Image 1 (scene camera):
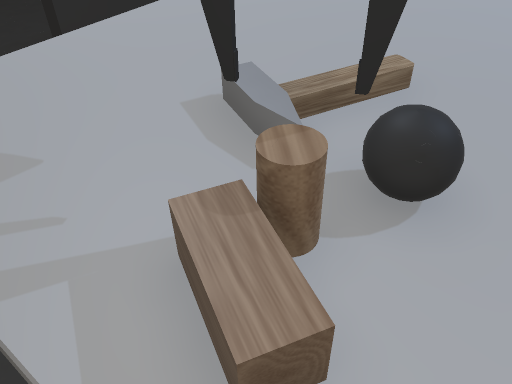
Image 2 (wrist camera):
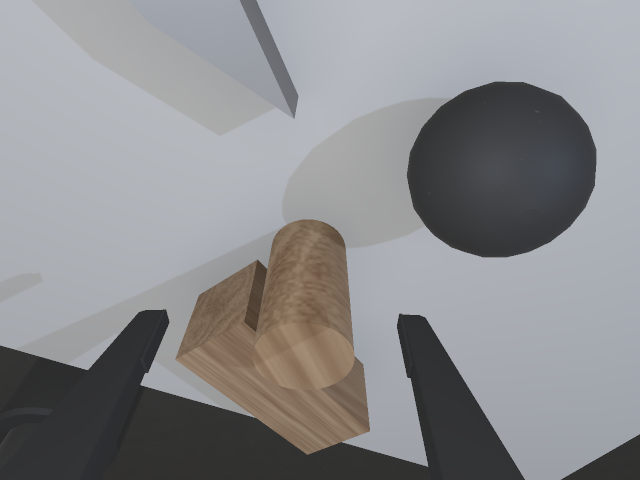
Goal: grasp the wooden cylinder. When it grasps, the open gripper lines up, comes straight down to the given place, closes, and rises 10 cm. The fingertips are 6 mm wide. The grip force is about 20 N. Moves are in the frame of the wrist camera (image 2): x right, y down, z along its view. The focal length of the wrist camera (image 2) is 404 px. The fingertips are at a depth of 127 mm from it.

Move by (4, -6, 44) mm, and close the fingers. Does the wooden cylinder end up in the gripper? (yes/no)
no

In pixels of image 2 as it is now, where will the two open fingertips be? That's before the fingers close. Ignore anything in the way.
(216, 282) and (386, 286)

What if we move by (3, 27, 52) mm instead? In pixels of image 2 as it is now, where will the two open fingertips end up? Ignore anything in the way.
(219, 354) and (382, 357)

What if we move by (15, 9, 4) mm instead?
(219, 342) and (442, 346)
